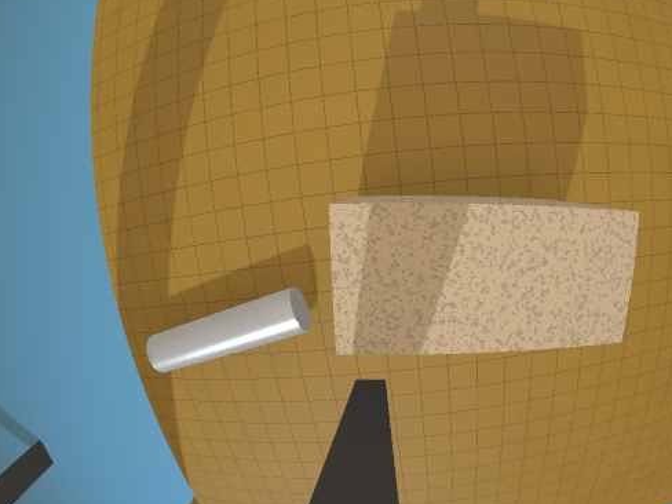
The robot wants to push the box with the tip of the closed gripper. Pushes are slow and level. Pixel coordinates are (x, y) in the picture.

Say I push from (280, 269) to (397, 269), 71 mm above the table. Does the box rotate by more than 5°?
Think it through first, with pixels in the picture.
In the picture, it goes mostly right.
The center of mass is at (471, 256). Projected to the push's height, it's at (484, 268).
The push's line passes through the center of mass.
Pushing right, through the center of mass, slides it with almost no turn.
Answer: No.
